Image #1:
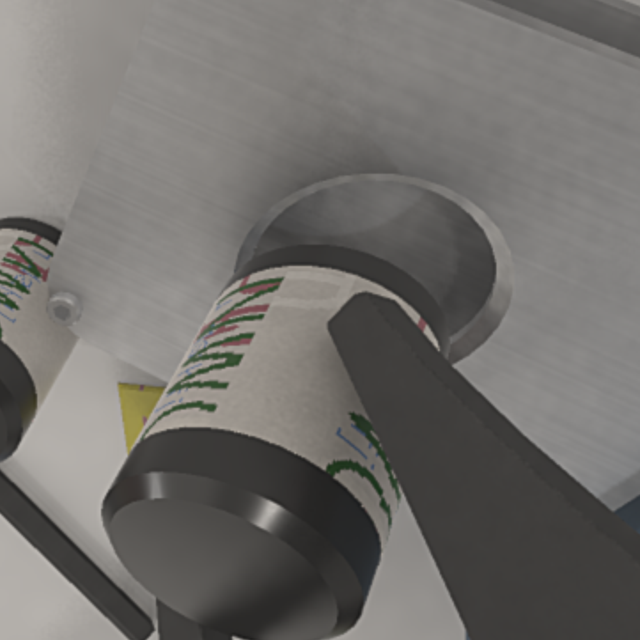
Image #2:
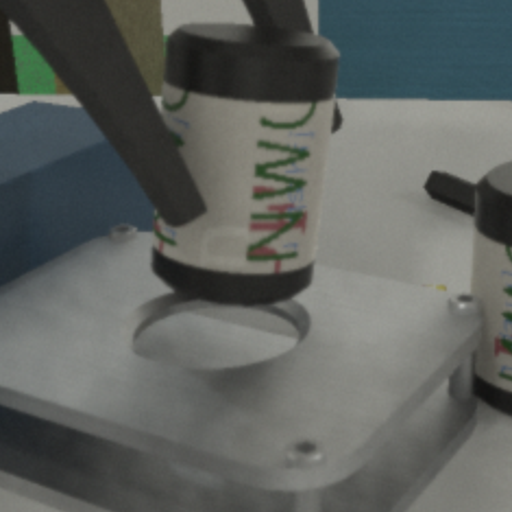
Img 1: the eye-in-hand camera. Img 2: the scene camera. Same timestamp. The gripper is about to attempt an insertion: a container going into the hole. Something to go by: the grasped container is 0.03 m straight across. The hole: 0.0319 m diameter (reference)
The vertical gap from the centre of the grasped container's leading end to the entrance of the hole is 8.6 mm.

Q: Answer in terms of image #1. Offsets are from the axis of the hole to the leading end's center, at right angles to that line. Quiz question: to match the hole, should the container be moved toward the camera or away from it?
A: Toward it

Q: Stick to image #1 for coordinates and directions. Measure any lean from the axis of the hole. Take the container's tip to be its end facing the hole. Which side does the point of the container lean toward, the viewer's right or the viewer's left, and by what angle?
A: The viewer's right, 7°

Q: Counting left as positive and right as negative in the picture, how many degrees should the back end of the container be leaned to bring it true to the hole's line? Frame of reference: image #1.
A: -7°

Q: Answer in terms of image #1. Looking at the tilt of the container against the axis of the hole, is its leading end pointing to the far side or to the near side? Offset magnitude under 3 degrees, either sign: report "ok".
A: Near side

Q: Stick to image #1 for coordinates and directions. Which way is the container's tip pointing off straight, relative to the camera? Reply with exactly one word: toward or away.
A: toward
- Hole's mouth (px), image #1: [363, 287]
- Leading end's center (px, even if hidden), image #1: [329, 323]
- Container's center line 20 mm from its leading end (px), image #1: [284, 423]
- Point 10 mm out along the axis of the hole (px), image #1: [354, 327]
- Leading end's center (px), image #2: [230, 280]
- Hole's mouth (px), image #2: [215, 323]
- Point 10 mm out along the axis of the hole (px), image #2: [212, 275]
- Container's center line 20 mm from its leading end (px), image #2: [240, 175]
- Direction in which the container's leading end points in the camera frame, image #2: [-0.09, 0.93, 0.36]
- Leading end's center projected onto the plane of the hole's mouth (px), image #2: [232, 322]
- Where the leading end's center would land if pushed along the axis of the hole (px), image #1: [338, 289]

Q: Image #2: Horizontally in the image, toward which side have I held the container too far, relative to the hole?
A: The right.

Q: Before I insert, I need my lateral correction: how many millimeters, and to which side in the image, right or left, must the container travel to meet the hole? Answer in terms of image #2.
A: 3.3 mm, left

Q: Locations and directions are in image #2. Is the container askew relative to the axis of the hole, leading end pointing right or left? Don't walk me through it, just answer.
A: Left

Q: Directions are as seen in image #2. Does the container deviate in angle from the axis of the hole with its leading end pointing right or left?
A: Left
